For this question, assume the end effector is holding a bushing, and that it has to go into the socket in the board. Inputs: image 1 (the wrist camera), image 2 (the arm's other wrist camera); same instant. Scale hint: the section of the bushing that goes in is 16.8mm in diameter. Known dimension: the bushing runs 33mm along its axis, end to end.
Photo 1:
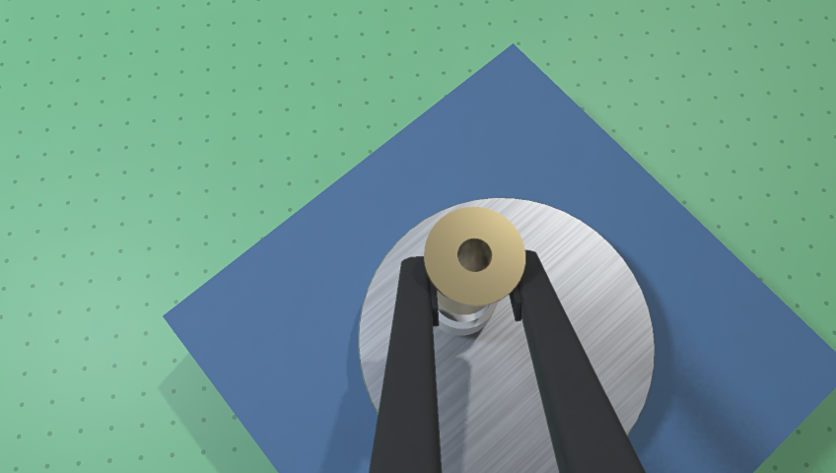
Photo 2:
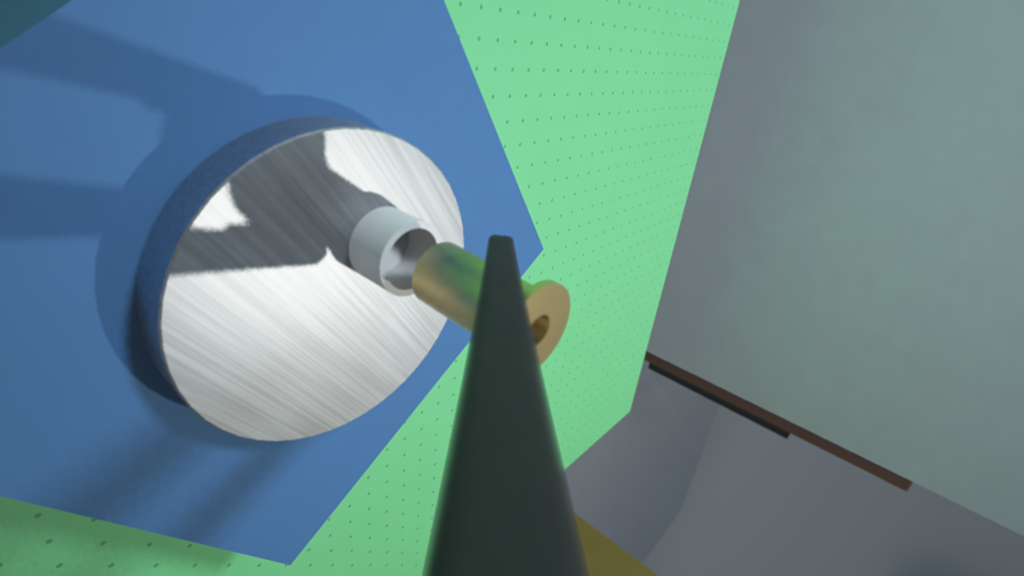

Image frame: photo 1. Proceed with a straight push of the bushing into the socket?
Yes. It's lined up and straight, so push it straight in.
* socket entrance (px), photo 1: (462, 292)
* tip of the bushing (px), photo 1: (463, 284)
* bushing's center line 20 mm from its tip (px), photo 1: (469, 268)
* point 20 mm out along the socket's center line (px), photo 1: (466, 275)
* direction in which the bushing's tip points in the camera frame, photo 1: [-0.01, 0.27, 0.96]
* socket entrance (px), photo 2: (412, 259)
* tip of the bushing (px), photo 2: (438, 272)
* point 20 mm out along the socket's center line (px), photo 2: (465, 287)
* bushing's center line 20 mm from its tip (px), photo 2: (494, 305)
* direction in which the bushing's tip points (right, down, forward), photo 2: [-0.73, -0.40, 0.56]
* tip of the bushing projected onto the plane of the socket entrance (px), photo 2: (412, 259)
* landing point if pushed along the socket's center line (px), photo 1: (461, 292)
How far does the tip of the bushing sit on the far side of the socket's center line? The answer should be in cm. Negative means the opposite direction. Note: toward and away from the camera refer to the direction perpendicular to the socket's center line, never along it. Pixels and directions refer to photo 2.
0.0
